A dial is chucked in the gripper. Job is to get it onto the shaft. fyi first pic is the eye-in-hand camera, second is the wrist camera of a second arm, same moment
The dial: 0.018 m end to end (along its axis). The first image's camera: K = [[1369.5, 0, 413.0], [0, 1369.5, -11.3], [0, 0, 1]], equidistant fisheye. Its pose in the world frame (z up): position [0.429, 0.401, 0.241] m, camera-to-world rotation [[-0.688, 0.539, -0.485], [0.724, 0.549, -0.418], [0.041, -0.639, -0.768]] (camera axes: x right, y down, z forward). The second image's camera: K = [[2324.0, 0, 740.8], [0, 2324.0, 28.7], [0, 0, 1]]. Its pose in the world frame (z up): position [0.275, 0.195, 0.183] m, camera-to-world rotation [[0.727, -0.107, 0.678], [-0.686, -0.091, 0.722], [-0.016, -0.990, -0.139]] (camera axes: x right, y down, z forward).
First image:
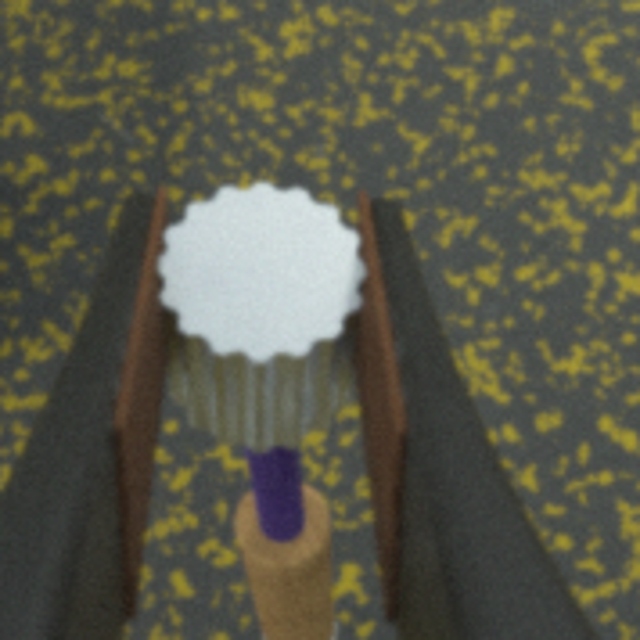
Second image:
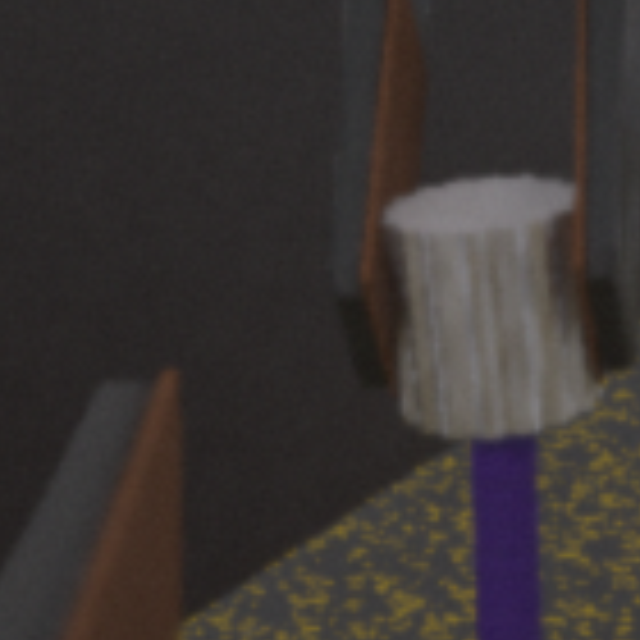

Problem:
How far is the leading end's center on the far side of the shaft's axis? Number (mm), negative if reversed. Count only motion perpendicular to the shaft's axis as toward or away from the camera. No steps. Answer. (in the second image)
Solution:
0.0

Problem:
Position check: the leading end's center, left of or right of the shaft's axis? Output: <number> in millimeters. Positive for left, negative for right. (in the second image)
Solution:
0.0

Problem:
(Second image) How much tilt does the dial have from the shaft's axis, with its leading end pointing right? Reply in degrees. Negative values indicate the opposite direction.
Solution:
4
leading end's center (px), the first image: (260, 369)
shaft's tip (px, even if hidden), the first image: (262, 384)
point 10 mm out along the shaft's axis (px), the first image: (256, 341)
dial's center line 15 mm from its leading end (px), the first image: (261, 288)
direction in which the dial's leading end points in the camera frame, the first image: [-0.10, 0.69, 0.72]
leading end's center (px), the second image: (501, 401)
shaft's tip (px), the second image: (503, 440)
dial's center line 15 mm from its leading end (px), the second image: (485, 240)
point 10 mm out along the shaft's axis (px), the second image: (499, 331)
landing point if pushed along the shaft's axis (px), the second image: (502, 440)
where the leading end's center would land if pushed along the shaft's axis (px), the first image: (262, 384)

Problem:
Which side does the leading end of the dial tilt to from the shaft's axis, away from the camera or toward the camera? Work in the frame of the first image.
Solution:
toward

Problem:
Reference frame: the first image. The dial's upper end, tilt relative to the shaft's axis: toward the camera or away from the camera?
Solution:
away
